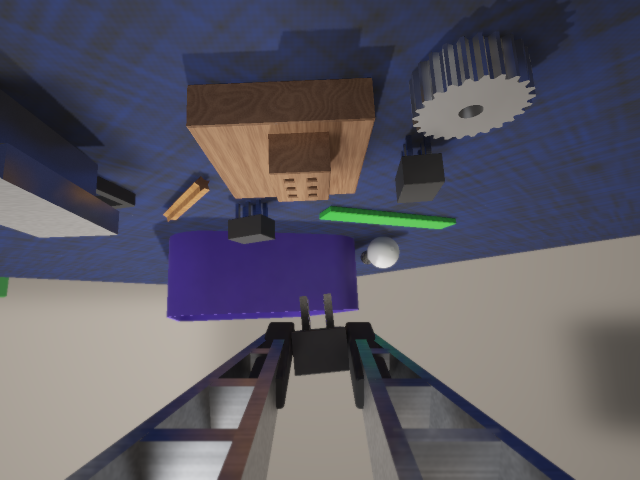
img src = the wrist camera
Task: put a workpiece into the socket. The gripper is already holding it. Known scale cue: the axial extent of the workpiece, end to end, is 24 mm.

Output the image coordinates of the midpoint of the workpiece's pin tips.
[315, 296]
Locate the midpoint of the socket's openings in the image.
[302, 188]
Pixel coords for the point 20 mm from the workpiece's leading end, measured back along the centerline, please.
[321, 355]
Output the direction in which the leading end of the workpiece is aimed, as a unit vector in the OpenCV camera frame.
[-0.10, -0.98, 0.19]
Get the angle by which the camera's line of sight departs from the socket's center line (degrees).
69.3°
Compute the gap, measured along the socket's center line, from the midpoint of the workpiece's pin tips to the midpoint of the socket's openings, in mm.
40 mm
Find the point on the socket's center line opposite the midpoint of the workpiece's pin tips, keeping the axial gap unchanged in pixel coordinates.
[306, 297]
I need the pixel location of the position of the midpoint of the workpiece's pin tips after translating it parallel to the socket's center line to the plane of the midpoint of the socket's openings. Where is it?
[310, 188]
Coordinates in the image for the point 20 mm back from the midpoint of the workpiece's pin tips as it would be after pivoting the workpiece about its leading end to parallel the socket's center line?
[318, 355]
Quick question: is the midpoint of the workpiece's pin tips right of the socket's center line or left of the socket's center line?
Right
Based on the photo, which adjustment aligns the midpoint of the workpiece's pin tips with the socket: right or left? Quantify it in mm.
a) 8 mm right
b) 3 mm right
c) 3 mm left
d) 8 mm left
c
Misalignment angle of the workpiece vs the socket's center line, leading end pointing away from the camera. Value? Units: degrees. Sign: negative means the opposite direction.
0.0
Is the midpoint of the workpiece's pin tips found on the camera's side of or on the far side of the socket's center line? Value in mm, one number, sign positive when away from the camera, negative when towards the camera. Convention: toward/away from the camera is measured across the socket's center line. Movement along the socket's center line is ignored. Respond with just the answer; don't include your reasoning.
0
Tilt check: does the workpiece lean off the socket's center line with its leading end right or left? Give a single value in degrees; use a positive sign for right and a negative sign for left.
-3.0
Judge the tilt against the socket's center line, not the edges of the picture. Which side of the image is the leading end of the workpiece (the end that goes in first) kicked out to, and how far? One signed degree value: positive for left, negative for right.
3.0°
